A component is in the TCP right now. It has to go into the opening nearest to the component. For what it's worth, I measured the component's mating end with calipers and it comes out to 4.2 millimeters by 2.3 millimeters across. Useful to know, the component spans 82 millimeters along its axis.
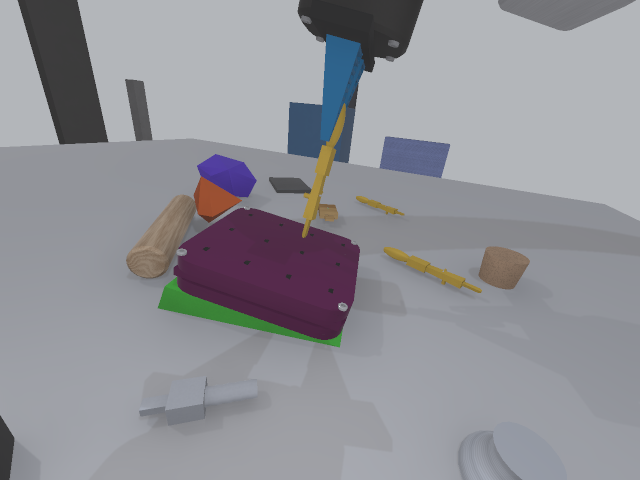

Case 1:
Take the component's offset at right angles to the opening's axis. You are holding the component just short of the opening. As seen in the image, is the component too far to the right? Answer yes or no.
No

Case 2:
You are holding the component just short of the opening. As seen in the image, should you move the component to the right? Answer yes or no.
Yes

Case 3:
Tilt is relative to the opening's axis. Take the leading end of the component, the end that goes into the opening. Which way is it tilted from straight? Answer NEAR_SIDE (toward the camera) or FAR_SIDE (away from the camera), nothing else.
NEAR_SIDE

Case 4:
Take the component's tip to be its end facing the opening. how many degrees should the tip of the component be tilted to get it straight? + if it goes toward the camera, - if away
-11°
